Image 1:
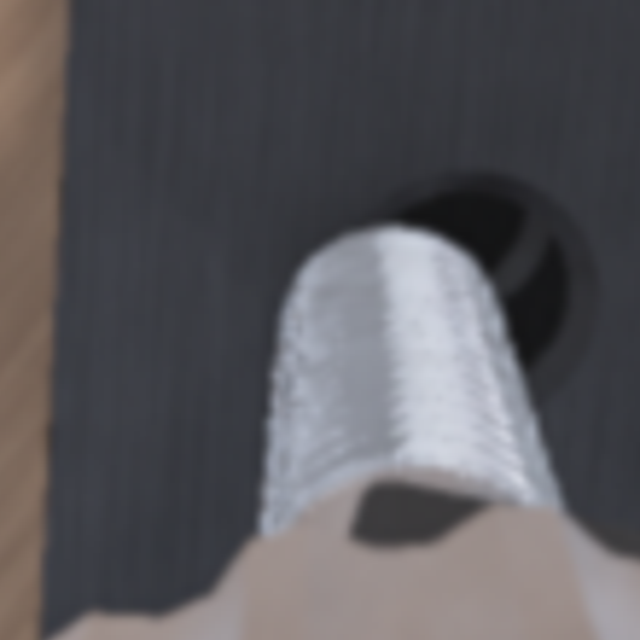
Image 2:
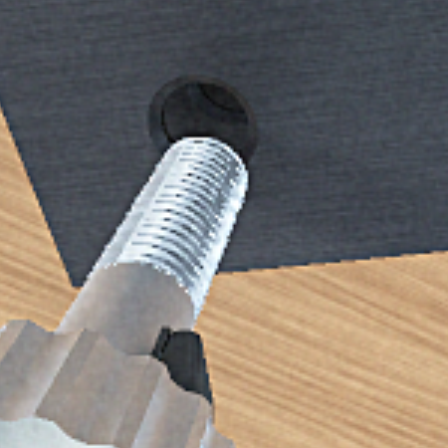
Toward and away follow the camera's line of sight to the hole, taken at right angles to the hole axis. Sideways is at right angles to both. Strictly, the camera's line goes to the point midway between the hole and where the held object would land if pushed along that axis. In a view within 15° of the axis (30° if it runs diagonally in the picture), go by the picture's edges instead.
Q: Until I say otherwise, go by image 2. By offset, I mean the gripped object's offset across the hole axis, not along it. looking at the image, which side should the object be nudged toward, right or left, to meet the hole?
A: left
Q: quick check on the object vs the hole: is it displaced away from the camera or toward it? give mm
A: away from the camera, 4.5 mm
